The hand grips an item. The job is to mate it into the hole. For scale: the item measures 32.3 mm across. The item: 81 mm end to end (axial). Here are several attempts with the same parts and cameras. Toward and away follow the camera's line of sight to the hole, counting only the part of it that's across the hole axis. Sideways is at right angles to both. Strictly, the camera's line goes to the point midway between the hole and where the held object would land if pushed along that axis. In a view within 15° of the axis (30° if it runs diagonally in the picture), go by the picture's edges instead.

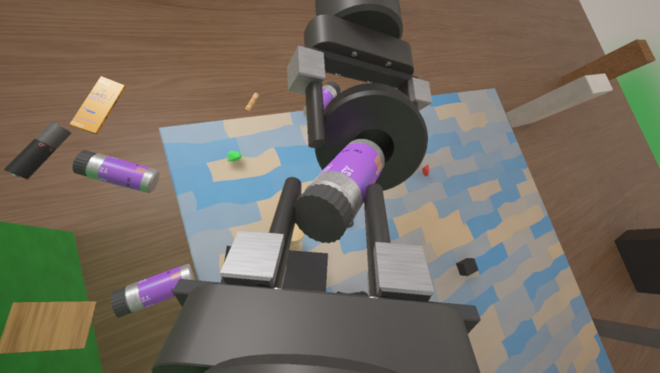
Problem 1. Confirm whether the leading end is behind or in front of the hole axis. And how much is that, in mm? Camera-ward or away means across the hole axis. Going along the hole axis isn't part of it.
2.0 mm behind

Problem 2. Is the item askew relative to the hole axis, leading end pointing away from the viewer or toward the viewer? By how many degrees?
6.5° away

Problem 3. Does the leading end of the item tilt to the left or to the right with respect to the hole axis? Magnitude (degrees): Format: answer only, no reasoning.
19.6° right
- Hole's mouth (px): (372, 149)

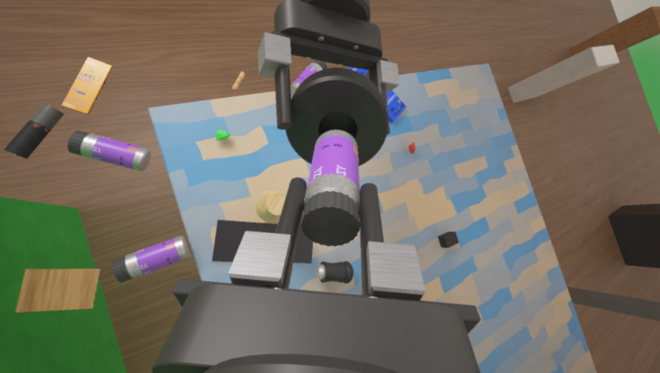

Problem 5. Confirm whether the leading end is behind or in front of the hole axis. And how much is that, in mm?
0.0 mm

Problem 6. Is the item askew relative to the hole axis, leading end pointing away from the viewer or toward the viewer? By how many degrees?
0.0°

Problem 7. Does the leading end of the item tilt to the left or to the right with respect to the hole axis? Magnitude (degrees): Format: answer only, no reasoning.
0.0°
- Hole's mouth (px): (337, 130)

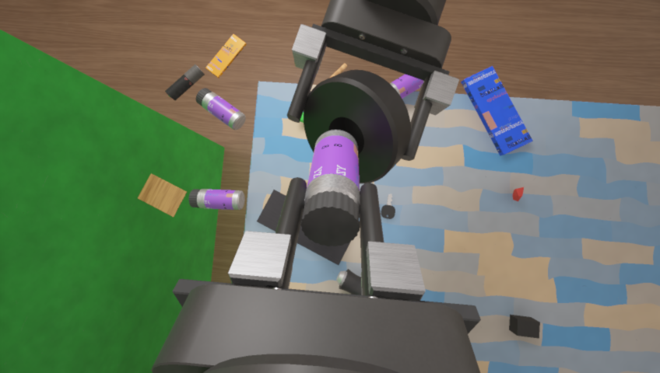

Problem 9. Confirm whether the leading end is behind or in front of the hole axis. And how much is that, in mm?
3.1 mm behind

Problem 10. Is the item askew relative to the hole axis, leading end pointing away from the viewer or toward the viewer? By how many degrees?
24.6° away

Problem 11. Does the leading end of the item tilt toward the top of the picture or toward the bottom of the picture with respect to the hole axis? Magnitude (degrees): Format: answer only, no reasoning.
22.8° up
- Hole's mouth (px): (345, 137)

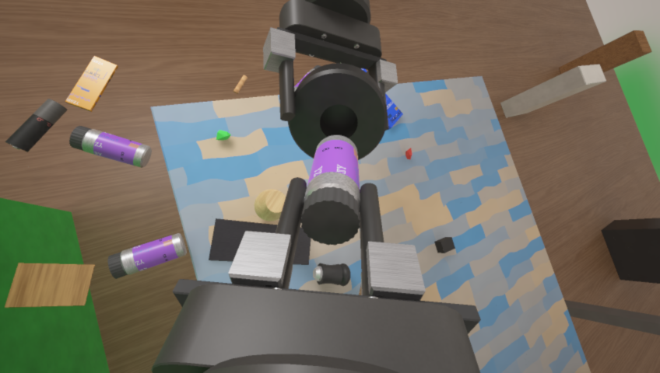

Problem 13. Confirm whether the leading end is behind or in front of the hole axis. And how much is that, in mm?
8.5 mm behind

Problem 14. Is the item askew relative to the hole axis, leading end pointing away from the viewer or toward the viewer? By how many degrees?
2.6° away

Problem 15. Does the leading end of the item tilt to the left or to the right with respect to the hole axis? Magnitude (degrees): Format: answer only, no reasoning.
0.6° right
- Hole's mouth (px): (338, 123)

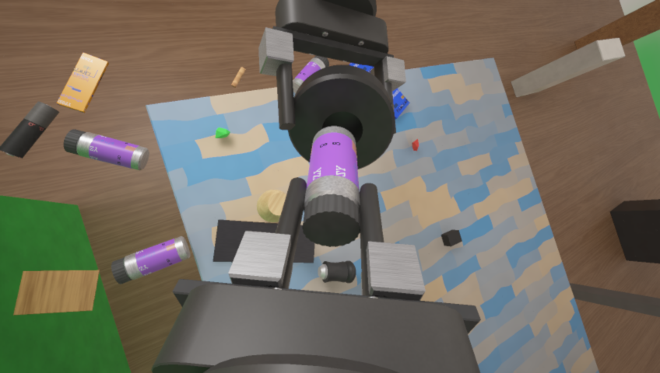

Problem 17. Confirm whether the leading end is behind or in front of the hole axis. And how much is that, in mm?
0.2 mm behind

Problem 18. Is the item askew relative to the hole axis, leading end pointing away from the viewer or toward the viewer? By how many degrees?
2.7° toward

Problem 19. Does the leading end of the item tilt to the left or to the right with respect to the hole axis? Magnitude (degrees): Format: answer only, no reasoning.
1.9° left
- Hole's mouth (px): (342, 130)

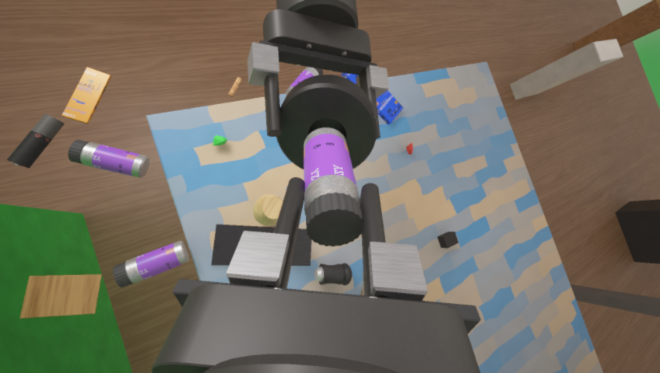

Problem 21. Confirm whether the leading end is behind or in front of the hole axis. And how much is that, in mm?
7.5 mm in front

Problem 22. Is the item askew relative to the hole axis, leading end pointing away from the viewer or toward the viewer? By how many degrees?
1.3° toward

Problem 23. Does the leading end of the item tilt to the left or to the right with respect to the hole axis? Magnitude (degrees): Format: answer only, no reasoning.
8.3° left
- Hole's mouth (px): (327, 136)

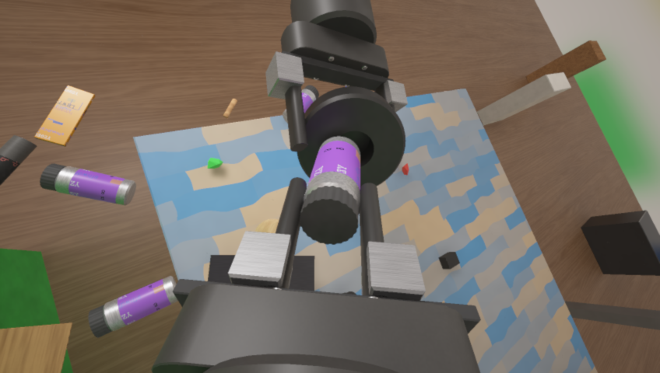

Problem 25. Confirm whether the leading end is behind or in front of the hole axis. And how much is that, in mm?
2.6 mm in front

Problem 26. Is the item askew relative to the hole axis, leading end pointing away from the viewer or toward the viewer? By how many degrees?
2.4° away

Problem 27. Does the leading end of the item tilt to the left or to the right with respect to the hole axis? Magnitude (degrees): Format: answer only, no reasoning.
6.9° right
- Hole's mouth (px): (353, 150)

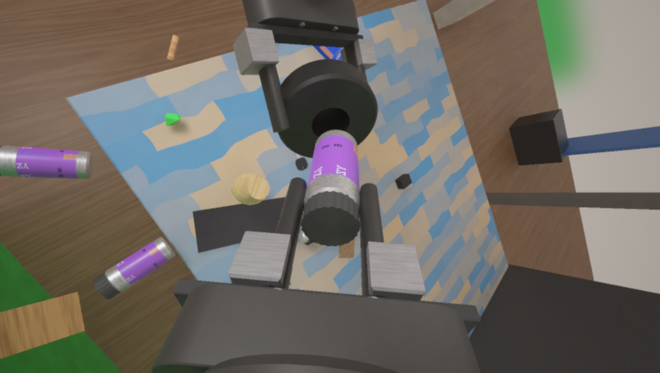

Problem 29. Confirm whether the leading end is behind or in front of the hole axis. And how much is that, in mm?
4.9 mm in front

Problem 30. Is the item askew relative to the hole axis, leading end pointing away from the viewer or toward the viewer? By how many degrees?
16.9° away

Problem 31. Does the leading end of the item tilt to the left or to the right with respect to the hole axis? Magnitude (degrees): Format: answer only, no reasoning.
11.1° right
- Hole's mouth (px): (330, 124)
